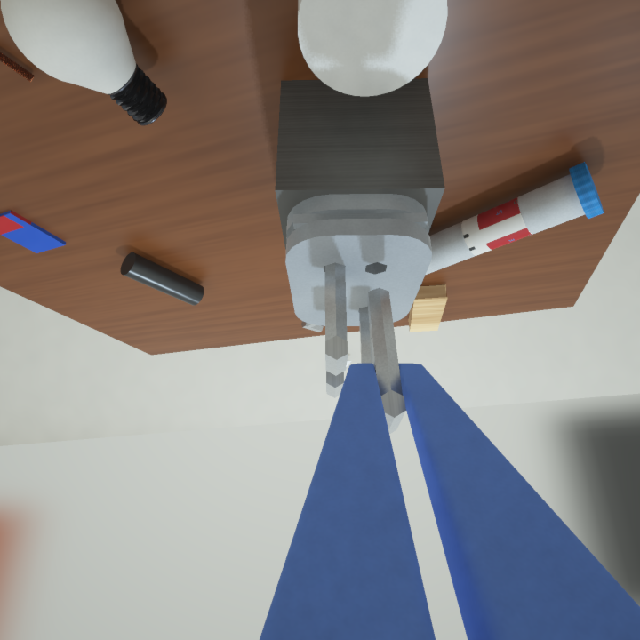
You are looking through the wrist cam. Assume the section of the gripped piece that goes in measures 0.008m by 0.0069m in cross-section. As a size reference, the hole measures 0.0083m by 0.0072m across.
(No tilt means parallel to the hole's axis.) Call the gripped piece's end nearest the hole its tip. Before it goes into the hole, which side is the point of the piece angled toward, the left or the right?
It's angled toward the left.
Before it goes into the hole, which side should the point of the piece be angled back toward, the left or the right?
It should be angled back toward the right.
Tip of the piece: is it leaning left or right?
Left.
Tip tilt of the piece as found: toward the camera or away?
As found, the tip is tilted 8° away from the camera.
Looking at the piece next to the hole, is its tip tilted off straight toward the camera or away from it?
Its tip is tilted off away from the camera.
